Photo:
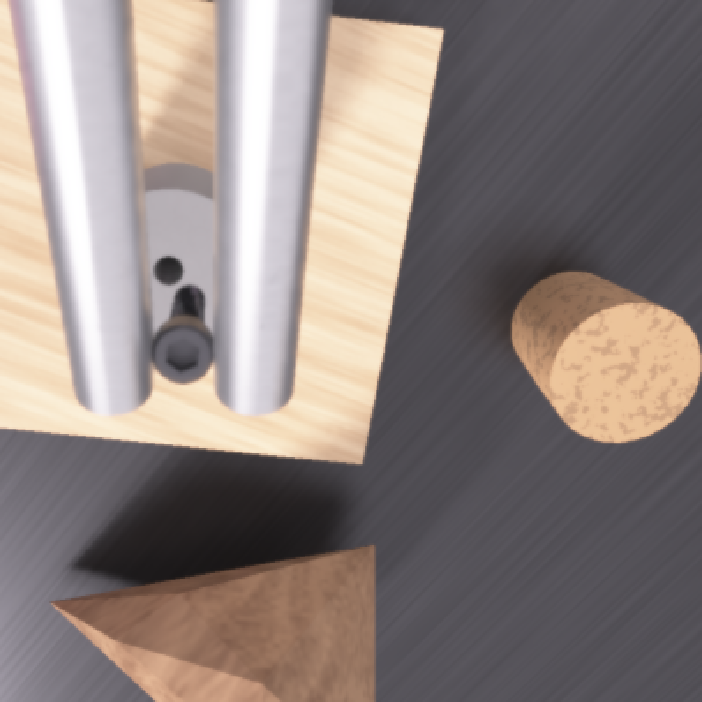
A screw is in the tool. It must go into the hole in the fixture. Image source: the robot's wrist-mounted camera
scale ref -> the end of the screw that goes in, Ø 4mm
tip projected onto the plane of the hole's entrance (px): x=192, y=260
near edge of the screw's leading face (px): x=191, y=283
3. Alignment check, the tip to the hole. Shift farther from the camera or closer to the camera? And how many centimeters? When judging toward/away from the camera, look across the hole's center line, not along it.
farther, 0.2 cm
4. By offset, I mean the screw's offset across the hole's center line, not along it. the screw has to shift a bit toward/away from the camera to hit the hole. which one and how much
away, 2 mm
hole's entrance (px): x=168, y=270
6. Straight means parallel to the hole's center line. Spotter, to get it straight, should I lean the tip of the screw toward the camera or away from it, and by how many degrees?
Toward the camera, 4°
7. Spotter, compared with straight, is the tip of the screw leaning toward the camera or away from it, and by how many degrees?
Away from the camera, 4°
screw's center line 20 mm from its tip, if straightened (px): x=185, y=356
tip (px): x=189, y=299
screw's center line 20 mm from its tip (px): x=184, y=343
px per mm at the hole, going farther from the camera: 6.6
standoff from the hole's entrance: 1.9 cm
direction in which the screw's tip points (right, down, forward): [0.00, -0.26, 0.97]
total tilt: 4°
